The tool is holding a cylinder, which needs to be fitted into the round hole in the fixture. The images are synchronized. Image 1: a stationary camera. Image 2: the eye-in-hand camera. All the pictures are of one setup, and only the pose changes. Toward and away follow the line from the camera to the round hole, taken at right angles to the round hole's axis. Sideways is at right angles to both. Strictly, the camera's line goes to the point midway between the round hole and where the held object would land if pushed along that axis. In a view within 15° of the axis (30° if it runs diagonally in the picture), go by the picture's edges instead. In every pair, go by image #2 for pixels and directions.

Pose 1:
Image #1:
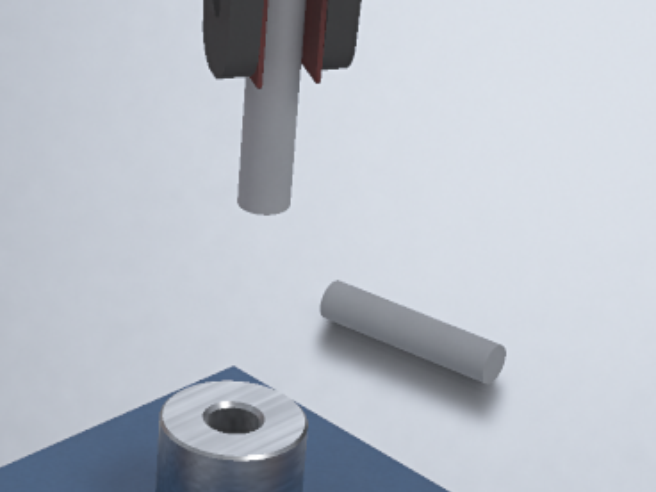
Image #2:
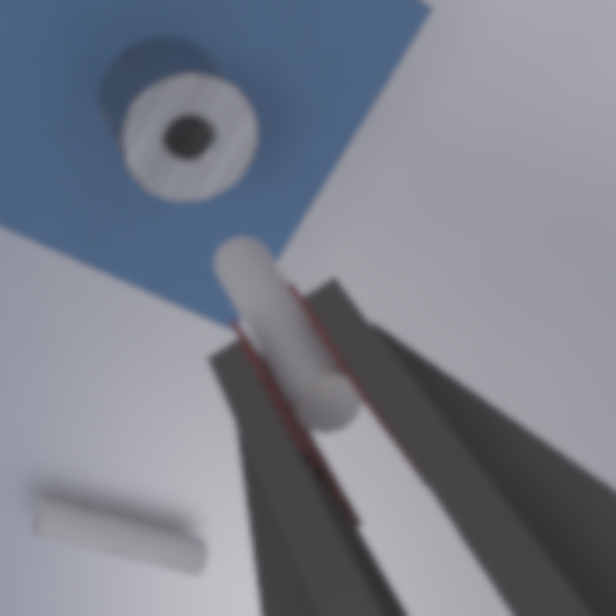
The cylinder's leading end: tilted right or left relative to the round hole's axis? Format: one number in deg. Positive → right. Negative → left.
0
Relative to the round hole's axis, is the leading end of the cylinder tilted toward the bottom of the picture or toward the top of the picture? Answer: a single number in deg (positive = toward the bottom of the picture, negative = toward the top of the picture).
0
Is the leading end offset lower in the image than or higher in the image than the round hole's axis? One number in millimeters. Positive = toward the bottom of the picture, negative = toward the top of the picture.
4
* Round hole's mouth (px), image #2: (189, 139)

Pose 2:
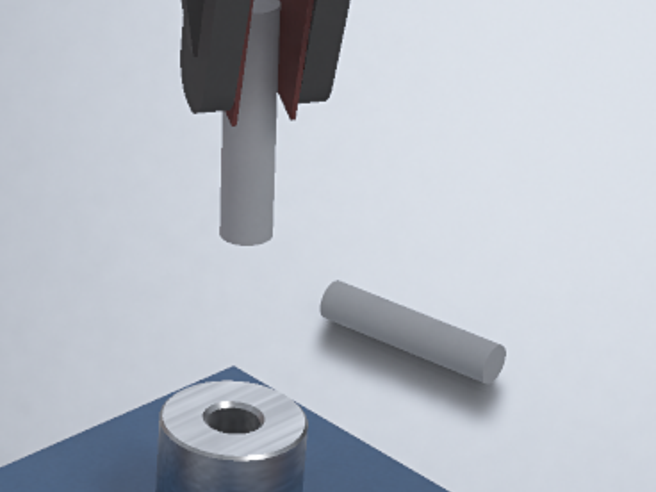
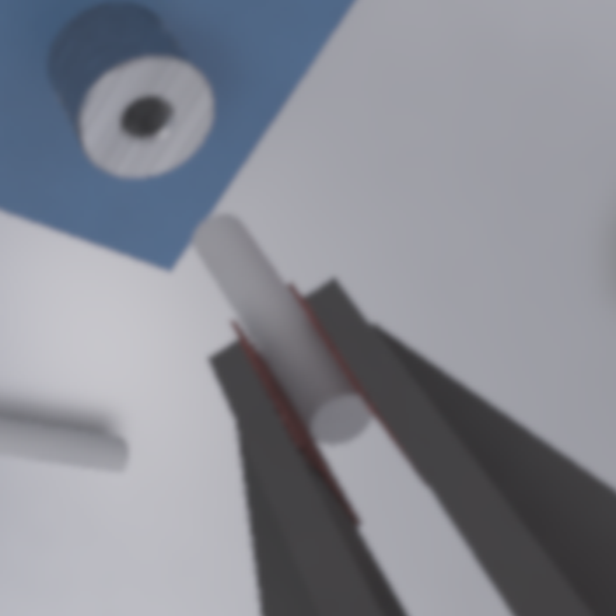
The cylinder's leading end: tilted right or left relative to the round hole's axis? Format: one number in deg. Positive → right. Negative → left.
-2
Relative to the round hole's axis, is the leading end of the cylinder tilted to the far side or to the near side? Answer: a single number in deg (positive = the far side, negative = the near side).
-2
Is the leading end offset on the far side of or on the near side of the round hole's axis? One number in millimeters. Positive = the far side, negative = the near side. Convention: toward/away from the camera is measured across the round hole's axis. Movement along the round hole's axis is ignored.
0
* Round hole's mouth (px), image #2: (147, 120)

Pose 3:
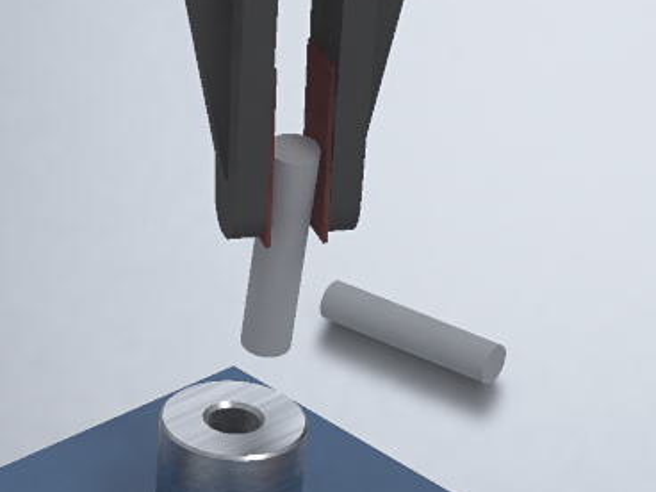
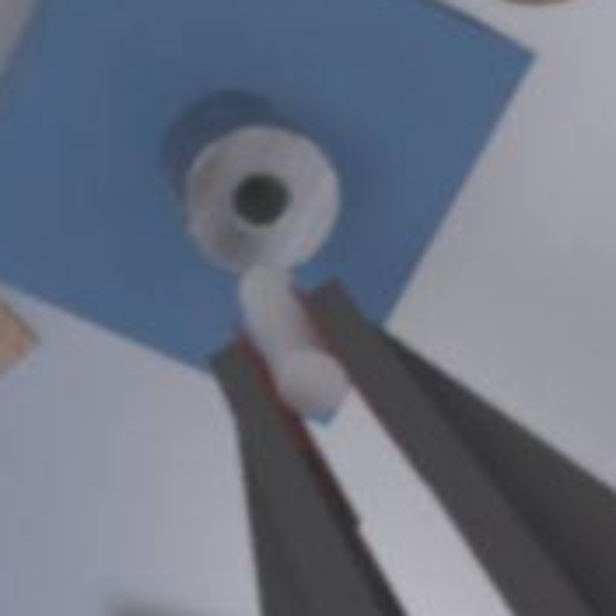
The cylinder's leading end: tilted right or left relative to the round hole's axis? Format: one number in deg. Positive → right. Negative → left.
6
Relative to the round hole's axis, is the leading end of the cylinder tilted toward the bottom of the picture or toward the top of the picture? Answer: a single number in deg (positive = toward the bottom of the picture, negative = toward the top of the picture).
6
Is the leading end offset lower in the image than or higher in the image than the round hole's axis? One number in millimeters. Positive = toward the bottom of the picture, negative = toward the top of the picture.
9
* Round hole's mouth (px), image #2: (261, 202)

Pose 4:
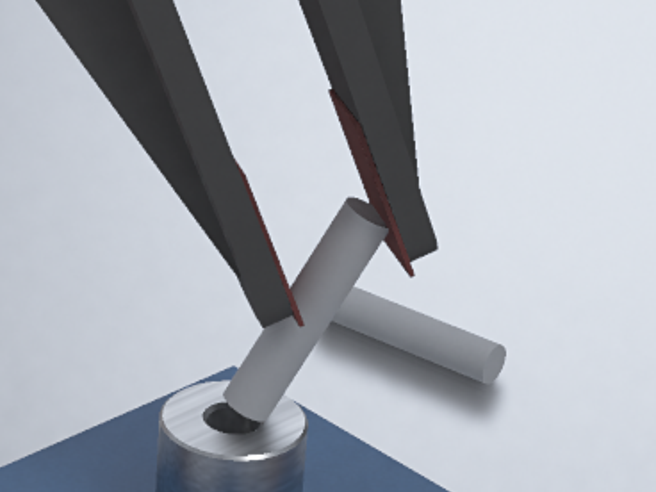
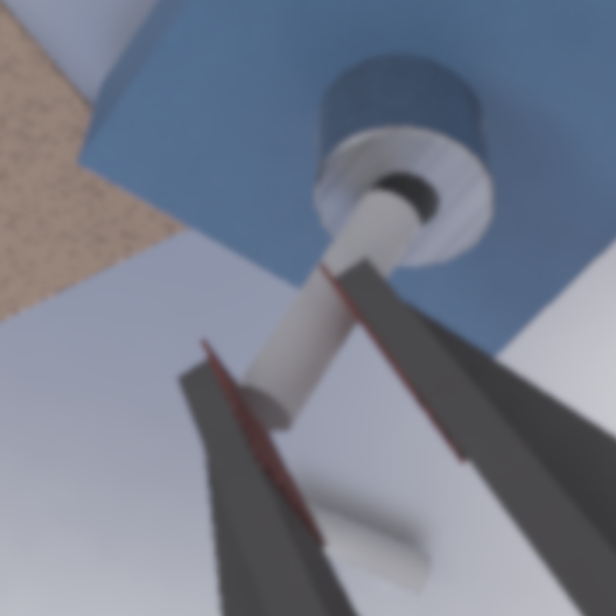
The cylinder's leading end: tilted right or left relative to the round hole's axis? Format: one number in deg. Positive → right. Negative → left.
25
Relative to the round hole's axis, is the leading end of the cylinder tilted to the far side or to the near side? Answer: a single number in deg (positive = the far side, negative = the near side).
-11
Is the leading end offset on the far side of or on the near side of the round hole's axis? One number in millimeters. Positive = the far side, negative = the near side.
1
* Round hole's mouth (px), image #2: (402, 200)

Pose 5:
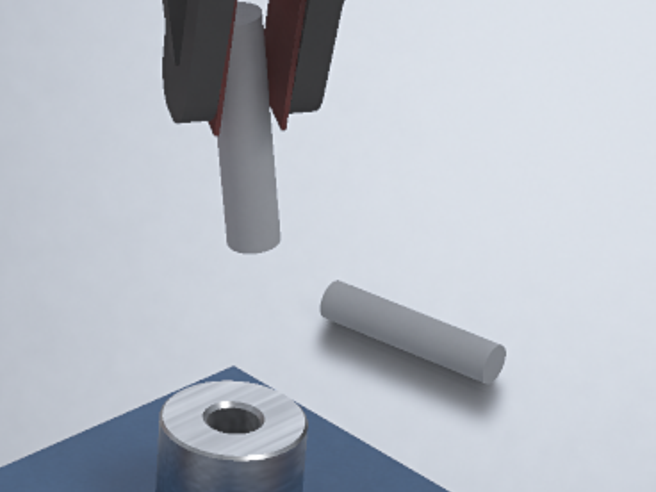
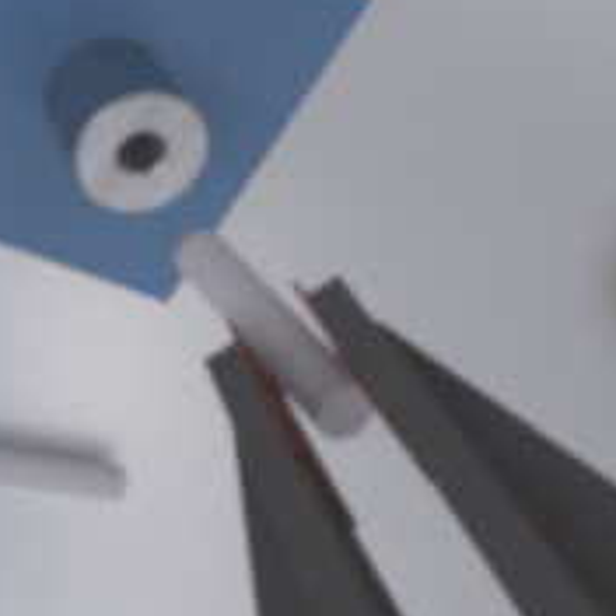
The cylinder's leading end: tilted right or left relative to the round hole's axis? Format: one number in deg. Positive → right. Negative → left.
-8
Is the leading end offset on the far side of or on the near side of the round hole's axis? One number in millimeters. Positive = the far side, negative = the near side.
-4
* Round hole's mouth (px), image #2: (142, 154)

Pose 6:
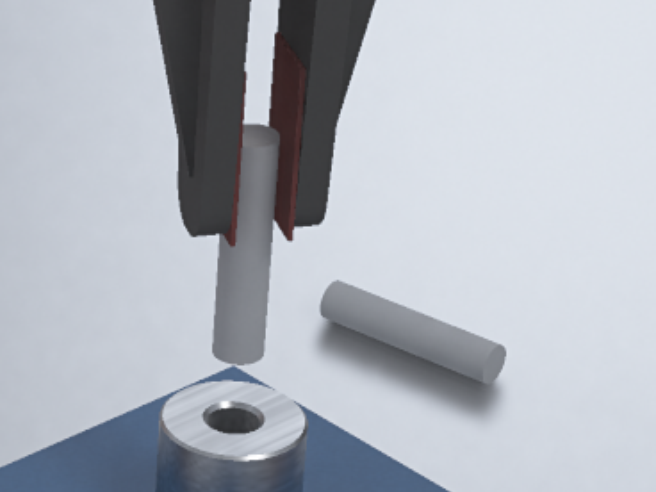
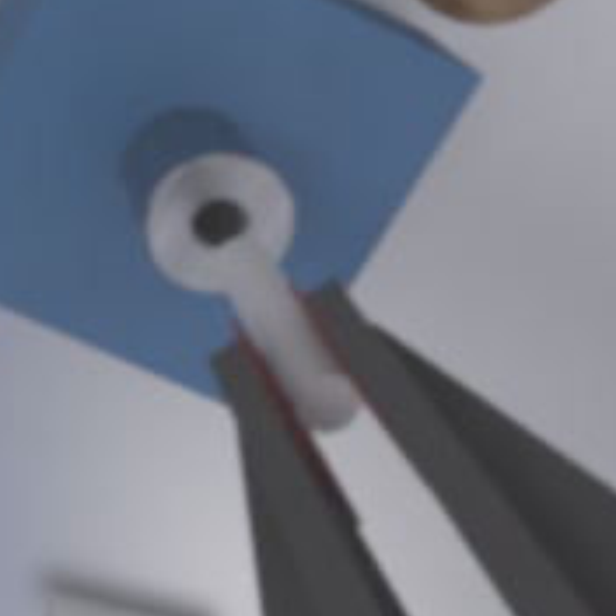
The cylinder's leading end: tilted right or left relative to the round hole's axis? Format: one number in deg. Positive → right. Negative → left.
0
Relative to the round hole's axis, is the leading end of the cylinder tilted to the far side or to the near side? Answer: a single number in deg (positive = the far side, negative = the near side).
0
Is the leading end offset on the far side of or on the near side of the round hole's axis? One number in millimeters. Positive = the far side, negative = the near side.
0
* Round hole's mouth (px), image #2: (220, 226)
